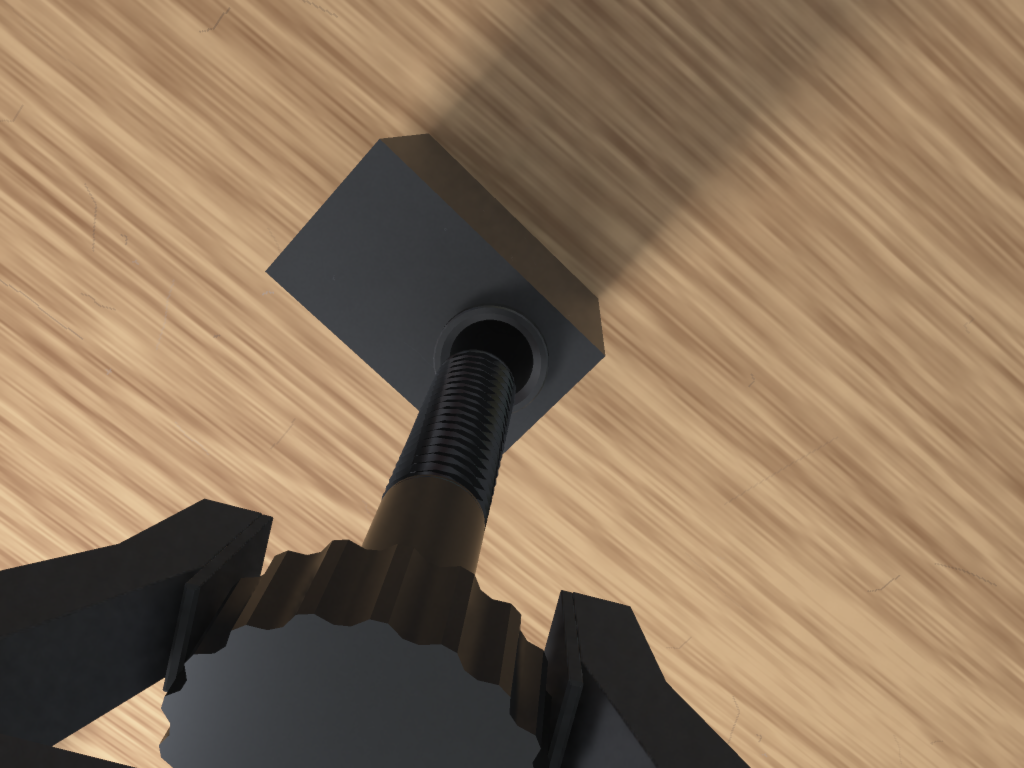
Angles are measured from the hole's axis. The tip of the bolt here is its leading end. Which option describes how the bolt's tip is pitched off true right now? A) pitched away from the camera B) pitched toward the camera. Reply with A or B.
B

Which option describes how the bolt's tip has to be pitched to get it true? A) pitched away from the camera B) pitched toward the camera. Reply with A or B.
A

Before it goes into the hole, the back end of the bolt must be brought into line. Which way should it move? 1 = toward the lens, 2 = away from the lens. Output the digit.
1

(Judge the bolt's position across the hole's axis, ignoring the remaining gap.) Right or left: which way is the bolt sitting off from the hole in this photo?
left

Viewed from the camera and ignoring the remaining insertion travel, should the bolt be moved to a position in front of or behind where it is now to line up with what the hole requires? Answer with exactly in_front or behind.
in_front
